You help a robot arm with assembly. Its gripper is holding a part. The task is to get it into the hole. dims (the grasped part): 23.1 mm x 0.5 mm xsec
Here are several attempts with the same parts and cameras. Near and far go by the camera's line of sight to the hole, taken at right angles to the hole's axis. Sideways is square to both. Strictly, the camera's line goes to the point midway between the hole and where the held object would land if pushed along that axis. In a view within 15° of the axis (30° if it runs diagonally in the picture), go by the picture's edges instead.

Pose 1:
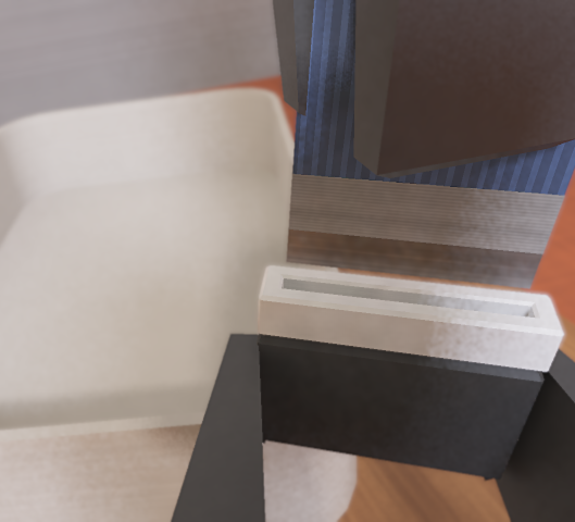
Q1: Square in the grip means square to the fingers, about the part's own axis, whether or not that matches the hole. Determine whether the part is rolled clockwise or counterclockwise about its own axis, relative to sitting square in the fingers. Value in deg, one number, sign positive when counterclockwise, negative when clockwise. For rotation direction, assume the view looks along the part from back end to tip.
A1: -31
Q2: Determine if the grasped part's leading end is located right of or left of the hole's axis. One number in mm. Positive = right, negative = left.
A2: -0.4

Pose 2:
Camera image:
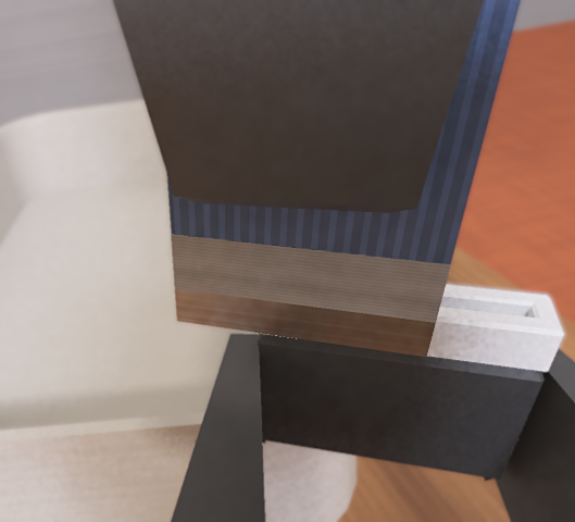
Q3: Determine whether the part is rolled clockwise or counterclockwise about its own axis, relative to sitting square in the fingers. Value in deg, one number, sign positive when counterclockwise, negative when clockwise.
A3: 0
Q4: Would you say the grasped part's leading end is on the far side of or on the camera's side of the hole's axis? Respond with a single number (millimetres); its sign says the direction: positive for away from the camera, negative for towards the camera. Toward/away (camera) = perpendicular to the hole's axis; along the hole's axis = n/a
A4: -9.1
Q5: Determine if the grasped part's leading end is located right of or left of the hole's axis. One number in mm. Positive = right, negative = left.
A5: -9.3

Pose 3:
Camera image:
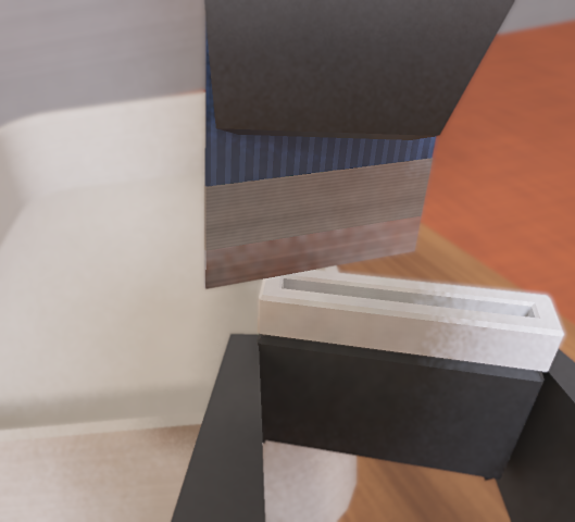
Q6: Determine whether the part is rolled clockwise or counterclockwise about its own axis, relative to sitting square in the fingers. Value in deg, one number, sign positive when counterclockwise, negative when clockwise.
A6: 21
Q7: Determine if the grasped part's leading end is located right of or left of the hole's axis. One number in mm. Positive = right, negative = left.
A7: -8.8

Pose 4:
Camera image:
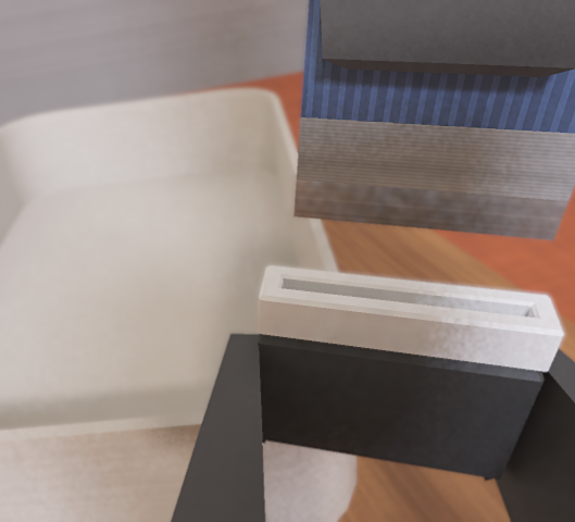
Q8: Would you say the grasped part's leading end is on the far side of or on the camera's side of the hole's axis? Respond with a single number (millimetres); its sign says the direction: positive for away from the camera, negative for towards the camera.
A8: 0.0
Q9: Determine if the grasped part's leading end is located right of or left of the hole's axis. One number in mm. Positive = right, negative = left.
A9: 0.0

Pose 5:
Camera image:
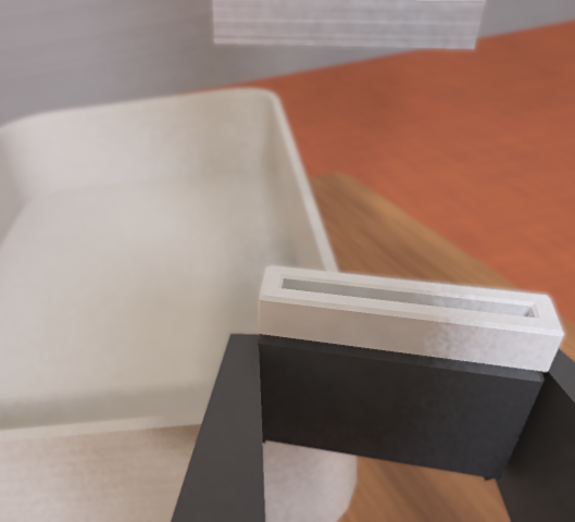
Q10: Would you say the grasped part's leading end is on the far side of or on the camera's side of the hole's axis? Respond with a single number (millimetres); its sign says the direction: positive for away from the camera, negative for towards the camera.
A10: 6.1
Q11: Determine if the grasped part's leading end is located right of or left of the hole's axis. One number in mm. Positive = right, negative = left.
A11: -9.4

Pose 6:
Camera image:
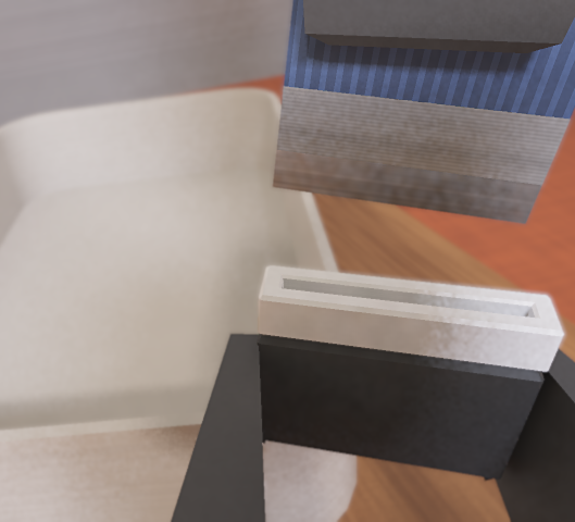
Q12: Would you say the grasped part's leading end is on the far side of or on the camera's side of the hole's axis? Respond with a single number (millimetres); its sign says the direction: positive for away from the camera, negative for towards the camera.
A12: 0.8
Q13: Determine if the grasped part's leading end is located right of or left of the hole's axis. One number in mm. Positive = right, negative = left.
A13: -2.5

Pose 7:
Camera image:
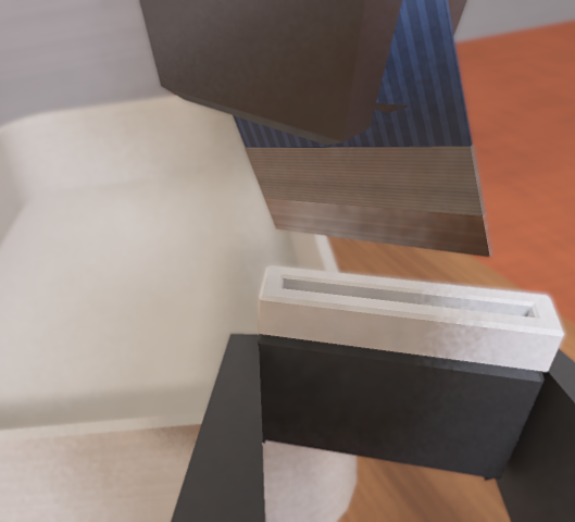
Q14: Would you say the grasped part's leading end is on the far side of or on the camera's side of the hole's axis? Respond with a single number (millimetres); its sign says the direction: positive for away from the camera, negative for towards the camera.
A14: -1.5
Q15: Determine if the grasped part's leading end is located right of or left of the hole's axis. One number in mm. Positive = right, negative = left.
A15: -4.2

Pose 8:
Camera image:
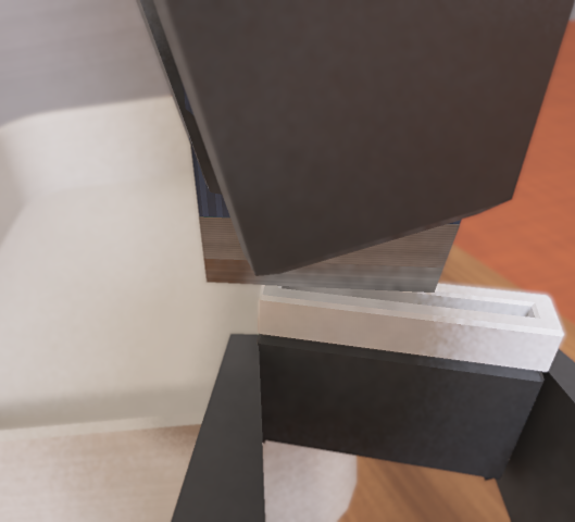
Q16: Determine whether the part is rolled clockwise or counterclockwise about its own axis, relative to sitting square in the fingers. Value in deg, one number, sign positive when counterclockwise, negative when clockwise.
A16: -20
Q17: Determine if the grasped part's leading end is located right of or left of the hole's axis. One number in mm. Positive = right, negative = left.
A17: -8.5
